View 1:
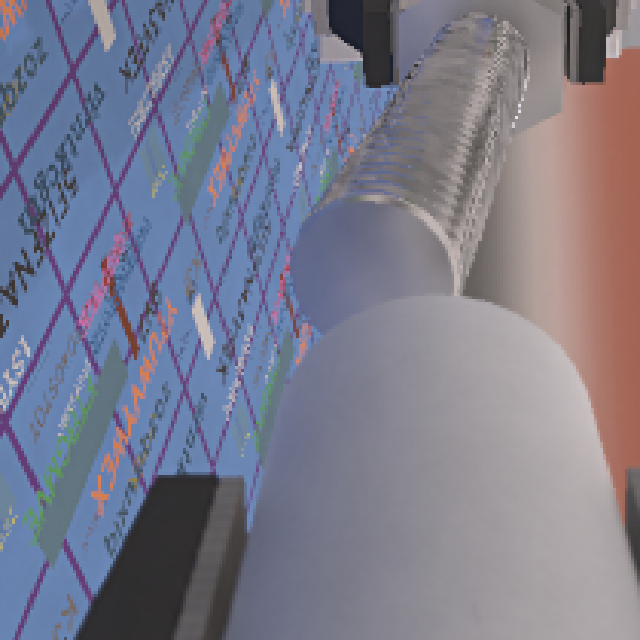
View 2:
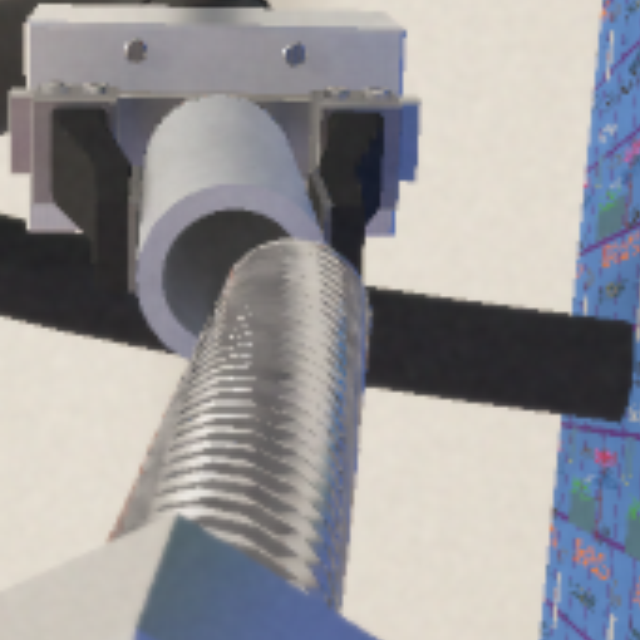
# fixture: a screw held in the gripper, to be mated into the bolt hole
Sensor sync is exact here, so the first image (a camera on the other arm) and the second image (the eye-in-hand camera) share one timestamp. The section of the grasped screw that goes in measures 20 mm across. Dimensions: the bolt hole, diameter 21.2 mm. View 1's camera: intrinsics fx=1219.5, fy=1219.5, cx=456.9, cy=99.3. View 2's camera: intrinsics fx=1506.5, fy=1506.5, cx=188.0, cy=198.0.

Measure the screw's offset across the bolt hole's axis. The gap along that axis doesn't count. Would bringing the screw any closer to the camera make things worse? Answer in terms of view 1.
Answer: Yes
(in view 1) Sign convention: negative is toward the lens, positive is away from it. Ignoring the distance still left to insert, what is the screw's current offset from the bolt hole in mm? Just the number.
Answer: -4.0
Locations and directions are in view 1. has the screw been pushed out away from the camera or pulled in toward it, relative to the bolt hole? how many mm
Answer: pulled in toward the camera, 4.0 mm
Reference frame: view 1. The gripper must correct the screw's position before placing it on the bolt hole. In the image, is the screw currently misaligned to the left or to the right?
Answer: To the left
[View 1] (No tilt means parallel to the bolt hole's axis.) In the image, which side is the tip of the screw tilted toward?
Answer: Left
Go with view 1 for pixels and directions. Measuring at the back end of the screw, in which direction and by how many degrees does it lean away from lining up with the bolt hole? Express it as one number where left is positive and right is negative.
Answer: -9°
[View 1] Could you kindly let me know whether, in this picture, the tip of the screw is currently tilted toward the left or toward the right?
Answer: The tip is tilted toward the left.
